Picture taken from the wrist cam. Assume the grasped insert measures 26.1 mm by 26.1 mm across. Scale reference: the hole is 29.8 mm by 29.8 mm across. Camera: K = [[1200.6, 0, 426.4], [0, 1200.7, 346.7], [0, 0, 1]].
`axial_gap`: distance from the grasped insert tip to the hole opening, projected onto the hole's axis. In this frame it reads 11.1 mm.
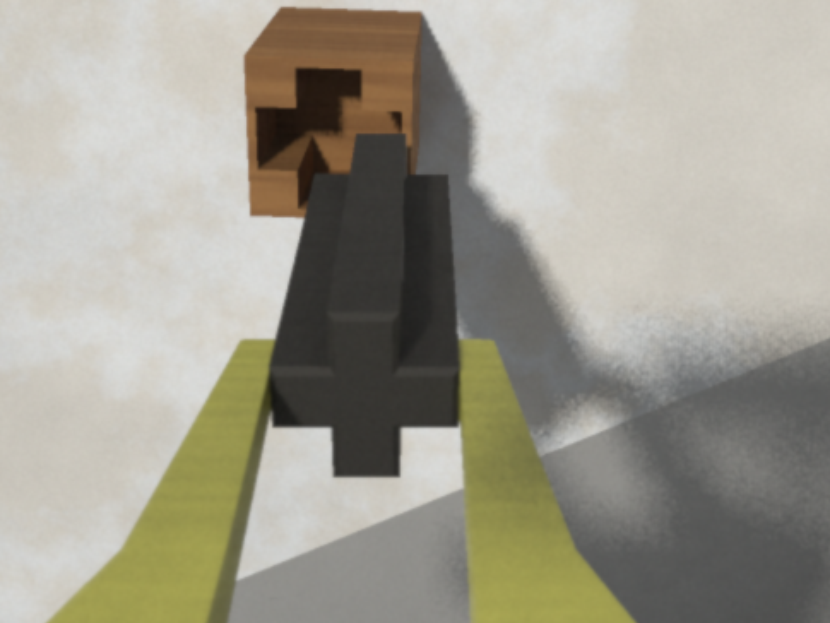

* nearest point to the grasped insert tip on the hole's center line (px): [323, 157]
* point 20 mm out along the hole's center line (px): [317, 171]
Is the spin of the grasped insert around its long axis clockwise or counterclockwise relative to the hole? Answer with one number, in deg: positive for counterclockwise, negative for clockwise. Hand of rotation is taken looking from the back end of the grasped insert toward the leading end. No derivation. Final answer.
1.2
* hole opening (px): [328, 141]
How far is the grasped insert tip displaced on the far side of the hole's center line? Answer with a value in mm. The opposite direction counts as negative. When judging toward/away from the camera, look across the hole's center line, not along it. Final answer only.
4
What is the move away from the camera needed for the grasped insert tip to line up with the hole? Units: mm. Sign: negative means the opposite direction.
-4
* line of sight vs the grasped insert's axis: 19.8°
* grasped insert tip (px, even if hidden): [381, 195]
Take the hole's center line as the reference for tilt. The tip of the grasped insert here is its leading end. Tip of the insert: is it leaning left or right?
Left.
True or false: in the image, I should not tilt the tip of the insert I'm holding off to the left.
True
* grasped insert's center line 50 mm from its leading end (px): [373, 301]
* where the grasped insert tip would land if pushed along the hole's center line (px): [385, 178]
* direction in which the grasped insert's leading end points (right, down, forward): [0.00, -0.45, 0.89]
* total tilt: 2.2°
